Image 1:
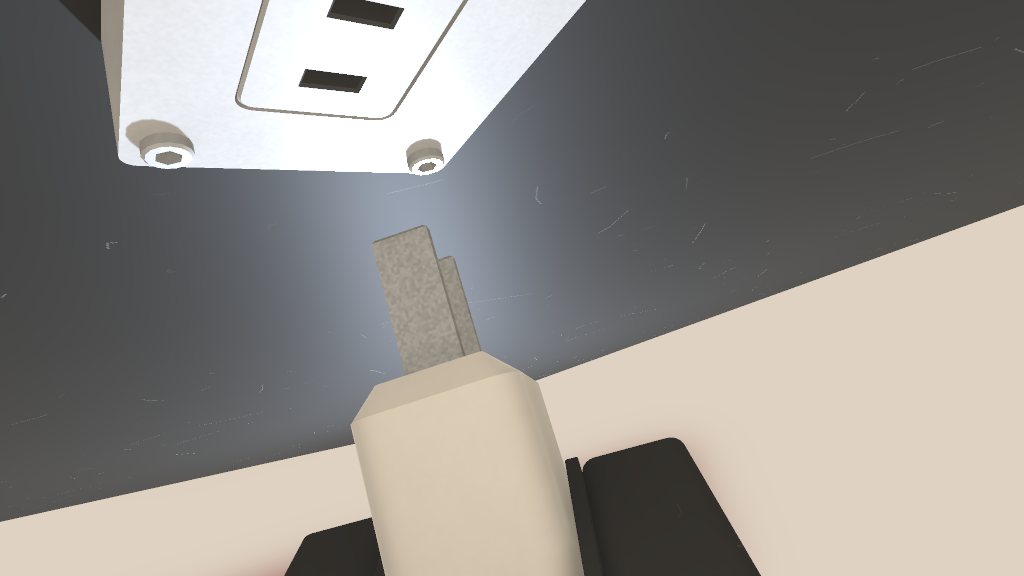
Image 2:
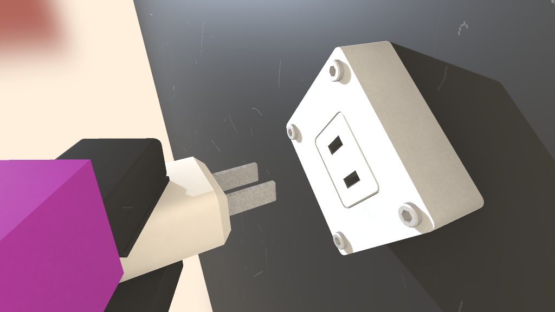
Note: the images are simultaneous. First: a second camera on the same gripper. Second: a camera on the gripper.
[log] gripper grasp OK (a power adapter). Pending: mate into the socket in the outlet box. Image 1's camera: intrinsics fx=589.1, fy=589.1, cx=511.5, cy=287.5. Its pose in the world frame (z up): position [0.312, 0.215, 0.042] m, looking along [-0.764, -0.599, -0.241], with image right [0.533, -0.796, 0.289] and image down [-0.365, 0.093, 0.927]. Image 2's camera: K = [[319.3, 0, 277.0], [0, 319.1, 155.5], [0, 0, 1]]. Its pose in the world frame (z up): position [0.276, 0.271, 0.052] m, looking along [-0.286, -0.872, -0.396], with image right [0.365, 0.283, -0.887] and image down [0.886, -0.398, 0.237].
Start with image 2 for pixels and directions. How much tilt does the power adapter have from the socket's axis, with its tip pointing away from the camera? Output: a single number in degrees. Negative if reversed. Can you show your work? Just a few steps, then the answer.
If it were straight, the power adapter would be seen about 70° from end-on
It's seen about 70° from end-on
Its tail end leans 70 - 70 = 0°
Final answer: 0
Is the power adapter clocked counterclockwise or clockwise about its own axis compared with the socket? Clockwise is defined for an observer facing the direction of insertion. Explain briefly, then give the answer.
Across its tip, its midline runs from (265, 171) to (266, 188)
Matched to the socket, that would run from (268, 176) to (263, 183)
So it's rolled about 41° counterclockwise
Final answer: Counterclockwise
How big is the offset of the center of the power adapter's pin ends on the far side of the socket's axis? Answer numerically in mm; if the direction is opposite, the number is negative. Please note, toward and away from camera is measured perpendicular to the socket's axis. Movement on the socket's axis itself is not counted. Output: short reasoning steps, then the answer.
Image 2: tip at (266, 180), socket at (343, 162)
Image 1: tip at (416, 249), socket at (348, 49)
Let g be the gap along the axis, d the offset away from image 2's camera, and s the offset downward in image 2
s ≈ -1.6 mm
In image 2 it looks 23.9 mm out along the axis: 0.83 g + 0.56 d + 0.01 s = 23.9
In image 1 it looks 1.6 mm across the axis (right is positive): 0.74 d + 0.67 s = 1.6
Solving: g = 26.4 mm, d = 3.6 mm
Final answer: 3.6
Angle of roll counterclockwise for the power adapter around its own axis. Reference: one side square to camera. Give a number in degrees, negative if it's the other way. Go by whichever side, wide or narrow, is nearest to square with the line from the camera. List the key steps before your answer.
Across its tip, its midline runs from (265, 171) to (266, 188)
Square to the camera, that would run from (263, 170) to (268, 190)
So it's rolled about 34° clockwise
Final answer: -34
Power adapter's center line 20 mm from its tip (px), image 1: (461, 412)
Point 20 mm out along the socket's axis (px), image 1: (386, 191)
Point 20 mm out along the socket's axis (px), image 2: (290, 178)
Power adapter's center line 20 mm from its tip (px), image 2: (202, 199)
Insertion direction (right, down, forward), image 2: [0.89, -0.24, 0.40]
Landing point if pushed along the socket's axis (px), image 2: (335, 159)
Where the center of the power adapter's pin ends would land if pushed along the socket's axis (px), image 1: (365, 65)
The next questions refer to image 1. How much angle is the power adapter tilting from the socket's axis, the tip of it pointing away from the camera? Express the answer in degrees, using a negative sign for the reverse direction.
0
